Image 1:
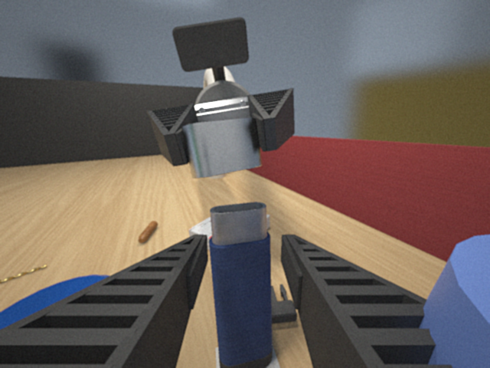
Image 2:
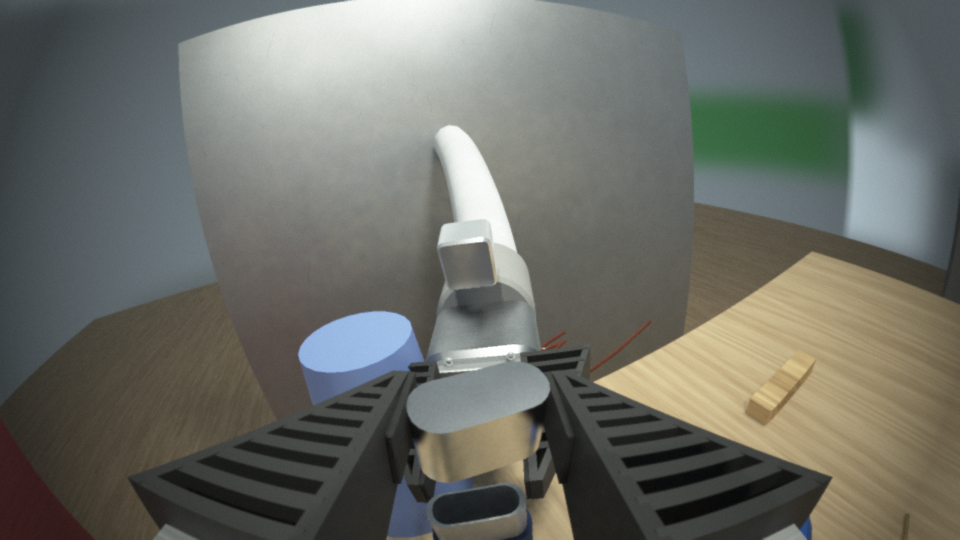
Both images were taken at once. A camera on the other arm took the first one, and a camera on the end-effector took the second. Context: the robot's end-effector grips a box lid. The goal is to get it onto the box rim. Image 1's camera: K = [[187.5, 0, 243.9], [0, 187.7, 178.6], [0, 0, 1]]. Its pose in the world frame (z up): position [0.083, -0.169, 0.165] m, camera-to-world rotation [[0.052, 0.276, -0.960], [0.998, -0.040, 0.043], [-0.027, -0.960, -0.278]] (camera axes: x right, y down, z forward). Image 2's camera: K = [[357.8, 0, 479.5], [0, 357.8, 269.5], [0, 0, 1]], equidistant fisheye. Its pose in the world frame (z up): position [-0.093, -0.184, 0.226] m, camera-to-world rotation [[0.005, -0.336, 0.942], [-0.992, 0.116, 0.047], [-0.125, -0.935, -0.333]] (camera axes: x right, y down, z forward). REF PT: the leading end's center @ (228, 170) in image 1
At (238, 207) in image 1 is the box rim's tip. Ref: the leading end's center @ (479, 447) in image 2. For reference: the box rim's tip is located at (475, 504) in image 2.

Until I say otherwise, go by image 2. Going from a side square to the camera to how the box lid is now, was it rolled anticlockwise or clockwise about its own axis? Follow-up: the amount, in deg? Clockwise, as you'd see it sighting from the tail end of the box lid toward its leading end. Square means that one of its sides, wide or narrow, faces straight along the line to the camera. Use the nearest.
21 deg anticlockwise
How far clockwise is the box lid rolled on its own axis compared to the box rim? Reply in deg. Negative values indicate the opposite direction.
-12
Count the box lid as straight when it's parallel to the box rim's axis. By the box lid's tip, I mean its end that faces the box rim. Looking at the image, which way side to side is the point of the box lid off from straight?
Left
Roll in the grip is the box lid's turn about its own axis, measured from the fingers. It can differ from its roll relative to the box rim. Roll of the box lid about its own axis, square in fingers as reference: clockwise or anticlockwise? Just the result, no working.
Anticlockwise
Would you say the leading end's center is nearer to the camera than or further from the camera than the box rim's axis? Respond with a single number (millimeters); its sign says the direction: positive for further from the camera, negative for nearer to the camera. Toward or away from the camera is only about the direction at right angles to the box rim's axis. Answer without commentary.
7.0
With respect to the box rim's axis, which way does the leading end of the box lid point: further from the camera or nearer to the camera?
Further
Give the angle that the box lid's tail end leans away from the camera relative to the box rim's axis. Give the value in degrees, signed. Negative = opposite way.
-4
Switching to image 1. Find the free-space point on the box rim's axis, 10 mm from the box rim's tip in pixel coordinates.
(237, 191)
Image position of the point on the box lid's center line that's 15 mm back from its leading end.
(223, 143)
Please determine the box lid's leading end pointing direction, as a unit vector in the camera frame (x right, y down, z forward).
[0.16, 0.98, 0.16]
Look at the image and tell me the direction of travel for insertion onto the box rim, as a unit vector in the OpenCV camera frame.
[0.04, 0.98, 0.20]
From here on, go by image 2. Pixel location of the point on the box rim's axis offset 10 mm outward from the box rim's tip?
(471, 491)
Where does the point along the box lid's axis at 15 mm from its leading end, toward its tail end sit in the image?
(479, 418)
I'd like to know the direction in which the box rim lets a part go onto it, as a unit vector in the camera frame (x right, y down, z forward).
[0.11, 0.91, 0.41]
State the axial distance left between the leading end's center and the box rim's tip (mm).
23.9
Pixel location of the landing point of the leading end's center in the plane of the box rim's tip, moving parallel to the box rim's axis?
(487, 485)
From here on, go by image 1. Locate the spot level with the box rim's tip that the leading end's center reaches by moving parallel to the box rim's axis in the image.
(231, 212)
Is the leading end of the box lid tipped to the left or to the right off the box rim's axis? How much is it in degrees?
6 deg right
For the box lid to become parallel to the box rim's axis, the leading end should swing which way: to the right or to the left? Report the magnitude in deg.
6 deg left
